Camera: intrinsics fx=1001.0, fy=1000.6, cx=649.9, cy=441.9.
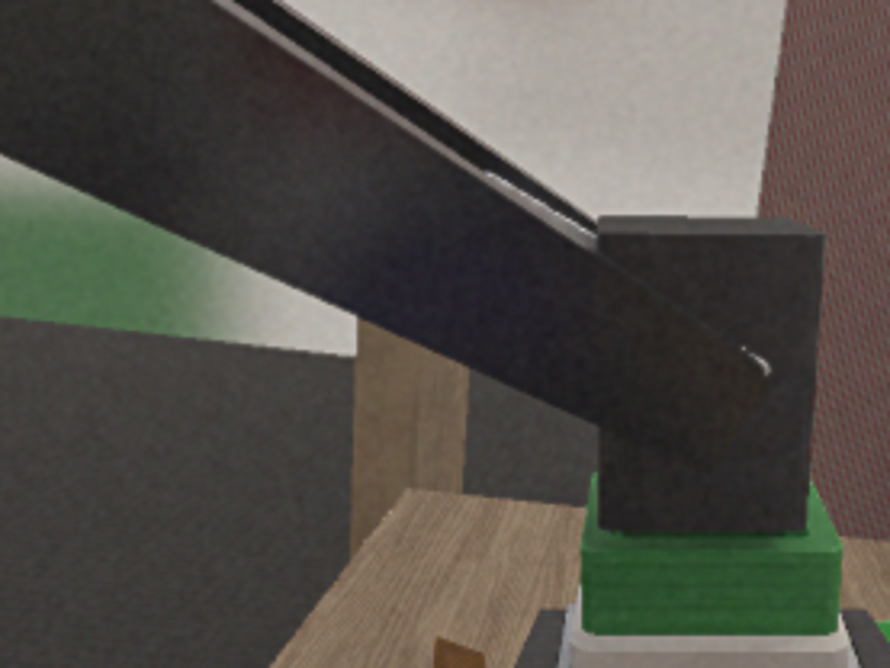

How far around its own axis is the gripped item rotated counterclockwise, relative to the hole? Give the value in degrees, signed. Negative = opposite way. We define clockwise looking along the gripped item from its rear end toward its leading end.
2
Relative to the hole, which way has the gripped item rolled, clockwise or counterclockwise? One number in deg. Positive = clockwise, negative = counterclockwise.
-2
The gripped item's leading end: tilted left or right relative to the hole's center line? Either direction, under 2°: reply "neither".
neither
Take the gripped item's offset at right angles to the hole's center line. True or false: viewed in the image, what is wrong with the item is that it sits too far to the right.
False
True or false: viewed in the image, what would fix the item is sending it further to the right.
True
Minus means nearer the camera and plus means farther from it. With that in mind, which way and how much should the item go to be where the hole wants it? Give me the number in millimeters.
+7.9 mm
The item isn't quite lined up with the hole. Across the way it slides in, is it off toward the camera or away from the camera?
toward
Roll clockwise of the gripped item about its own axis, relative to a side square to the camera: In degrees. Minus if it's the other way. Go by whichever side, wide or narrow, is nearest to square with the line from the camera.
-5
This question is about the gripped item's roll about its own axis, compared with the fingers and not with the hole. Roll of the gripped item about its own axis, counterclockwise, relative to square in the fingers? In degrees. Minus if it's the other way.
0
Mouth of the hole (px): (705,504)
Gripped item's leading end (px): (695,494)
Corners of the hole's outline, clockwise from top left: (616,475), (785,475), (811,538), (610,538)
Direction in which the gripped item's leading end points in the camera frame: [-0.01, 0.96, 0.29]
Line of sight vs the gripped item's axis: 70°
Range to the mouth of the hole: 14.4 cm
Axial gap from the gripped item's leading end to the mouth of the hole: 4.2 mm
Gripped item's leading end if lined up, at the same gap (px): (706,476)
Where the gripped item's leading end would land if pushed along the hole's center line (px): (694,524)
